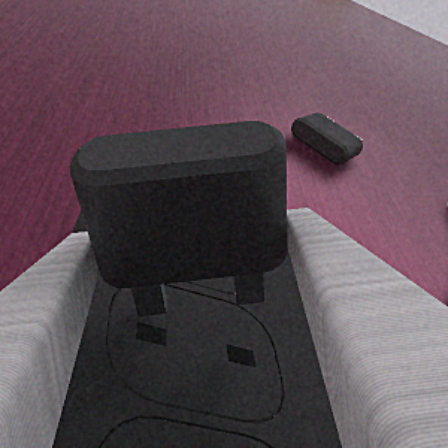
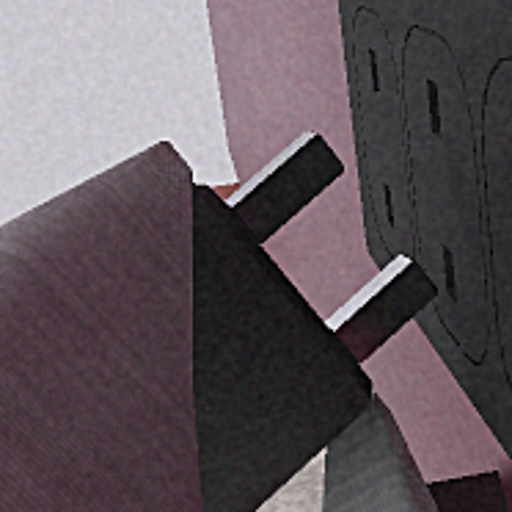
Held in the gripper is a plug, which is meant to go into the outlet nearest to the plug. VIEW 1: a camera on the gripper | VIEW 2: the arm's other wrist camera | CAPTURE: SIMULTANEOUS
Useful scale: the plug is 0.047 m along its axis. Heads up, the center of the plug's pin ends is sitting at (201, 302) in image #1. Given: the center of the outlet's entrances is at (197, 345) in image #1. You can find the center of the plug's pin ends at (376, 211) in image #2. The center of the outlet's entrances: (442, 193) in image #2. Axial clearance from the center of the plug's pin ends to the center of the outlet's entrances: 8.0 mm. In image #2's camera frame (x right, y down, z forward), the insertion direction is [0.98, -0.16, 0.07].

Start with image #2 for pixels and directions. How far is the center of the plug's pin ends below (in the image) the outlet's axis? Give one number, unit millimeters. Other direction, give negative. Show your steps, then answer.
Tip at (376, 211), outlet at (442, 193)
Gap along the axis ≈ 8.0 mm
Pushed straight in, it lands at (435, 201)
Its miss has a component of 7.5 px down in the image
Scale that way ≈ 7.69 px/mm
Offset = 7.5 / 7.69 = 1.0 mm
Answer: 1.0
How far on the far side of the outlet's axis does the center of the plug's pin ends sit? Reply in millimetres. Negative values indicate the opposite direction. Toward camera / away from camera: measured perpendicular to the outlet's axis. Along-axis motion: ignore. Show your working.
Image #2: tip at (376, 211), outlet at (442, 193)
Image #1: tip at (201, 302), outlet at (197, 345)
Let g be the gap along the axis, d the offset away from image #2's camera, and s the offset downward in image #2
s ≈ 1.0 mm
In image #2 it looks 8.9 mm out along the axis: 0.97 g + 0.23 d = 8.9
In image #1 it looks -3.8 mm across the axis (right is positive): -0.68 d - 0.74 s = -3.8
Solving: g = 8.1 mm, d = 4.5 mm
Answer: 4.5
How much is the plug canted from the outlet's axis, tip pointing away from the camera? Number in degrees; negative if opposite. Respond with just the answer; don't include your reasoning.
3
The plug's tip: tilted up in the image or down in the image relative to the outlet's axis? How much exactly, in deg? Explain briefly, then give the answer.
Tip at (376, 211)
30 mm back along its center line: (205, 363)
If it were straight, that would be at (151, 249)
The difference has a component of 121.6 px down in the image
At about 7.74 px/mm, that's 121.6 / 7.74 = 15.7 mm
Its rear end leans asin(15.7 / 30) = 32° that way, so its tip points up in the image
Answer: Up, 32°
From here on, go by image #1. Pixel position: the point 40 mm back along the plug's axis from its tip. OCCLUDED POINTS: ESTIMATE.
(181, 172)
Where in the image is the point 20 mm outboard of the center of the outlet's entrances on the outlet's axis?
(234, 278)
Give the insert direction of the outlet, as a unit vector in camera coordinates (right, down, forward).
[-0.42, 0.86, 0.30]
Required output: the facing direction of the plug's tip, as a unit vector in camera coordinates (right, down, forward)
[0.06, 0.83, 0.56]
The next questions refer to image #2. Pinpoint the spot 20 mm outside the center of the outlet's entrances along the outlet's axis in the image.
(289, 218)
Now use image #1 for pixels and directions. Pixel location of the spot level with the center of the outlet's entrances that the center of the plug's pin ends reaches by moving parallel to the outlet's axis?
(187, 328)
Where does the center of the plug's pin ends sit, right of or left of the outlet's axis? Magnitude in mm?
Left, 3.7 mm
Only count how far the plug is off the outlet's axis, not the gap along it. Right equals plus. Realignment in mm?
3.7 mm
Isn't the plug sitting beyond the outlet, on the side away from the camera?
Yes
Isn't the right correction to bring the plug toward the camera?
Yes
